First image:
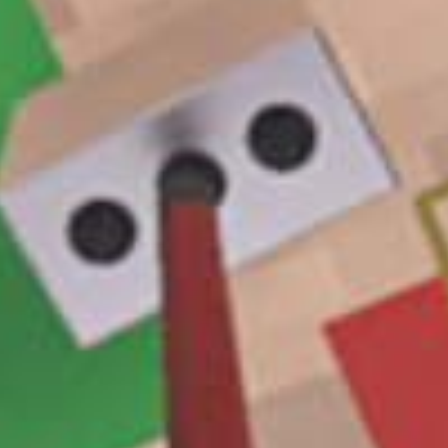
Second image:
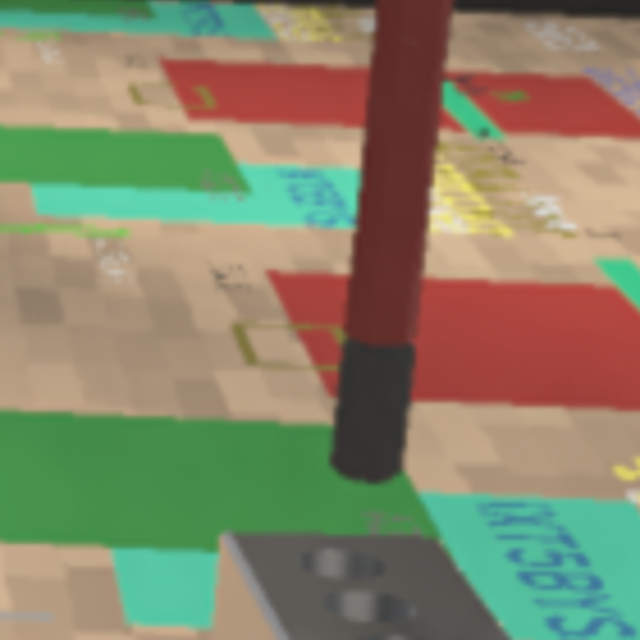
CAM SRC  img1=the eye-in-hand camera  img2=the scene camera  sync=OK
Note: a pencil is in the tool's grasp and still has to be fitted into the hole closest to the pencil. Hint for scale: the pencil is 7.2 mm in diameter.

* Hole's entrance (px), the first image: (191, 185)
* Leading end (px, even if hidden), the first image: (185, 199)
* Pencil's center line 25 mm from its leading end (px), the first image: (190, 255)
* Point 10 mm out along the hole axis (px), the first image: (193, 204)
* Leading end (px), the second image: (365, 475)
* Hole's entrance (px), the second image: (368, 606)
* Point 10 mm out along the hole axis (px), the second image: (379, 511)
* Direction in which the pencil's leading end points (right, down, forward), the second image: [-0.04, 0.95, 0.32]
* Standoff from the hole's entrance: 13.7 mm
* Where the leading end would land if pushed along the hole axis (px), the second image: (351, 607)
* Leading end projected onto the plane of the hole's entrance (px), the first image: (182, 173)
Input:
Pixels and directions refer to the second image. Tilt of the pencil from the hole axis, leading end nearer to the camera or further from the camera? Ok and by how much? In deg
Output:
0 degrees
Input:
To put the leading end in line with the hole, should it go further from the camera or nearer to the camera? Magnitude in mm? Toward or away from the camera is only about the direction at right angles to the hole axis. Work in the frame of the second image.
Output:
0.7 mm further
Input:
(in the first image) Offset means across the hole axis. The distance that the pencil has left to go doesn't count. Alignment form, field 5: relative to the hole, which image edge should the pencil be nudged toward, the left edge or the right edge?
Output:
Right edge
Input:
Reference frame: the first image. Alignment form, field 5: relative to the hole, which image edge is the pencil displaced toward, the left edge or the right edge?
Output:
Left edge
